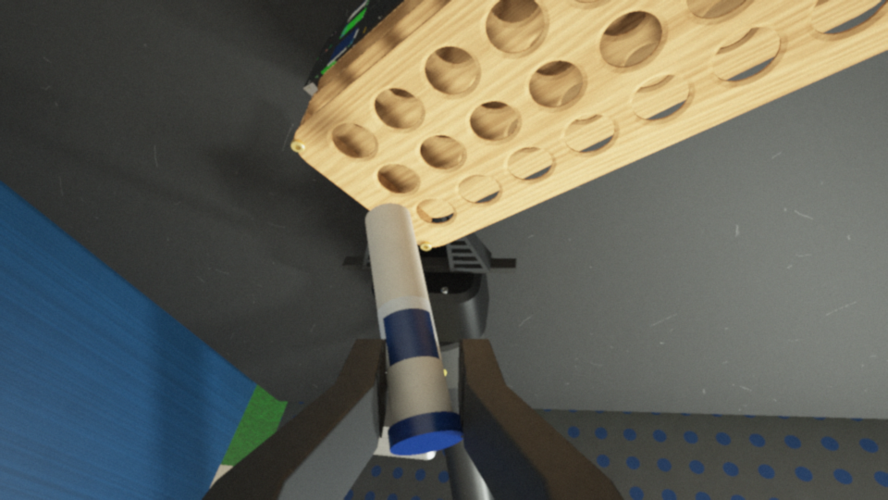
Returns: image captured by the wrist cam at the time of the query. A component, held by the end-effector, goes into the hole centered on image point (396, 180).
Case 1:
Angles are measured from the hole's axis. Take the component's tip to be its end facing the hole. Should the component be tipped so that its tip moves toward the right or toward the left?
Its tip should move toward the right.

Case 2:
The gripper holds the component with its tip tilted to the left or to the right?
The tip is tilted to the left.

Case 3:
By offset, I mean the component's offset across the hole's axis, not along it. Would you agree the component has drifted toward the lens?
Yes
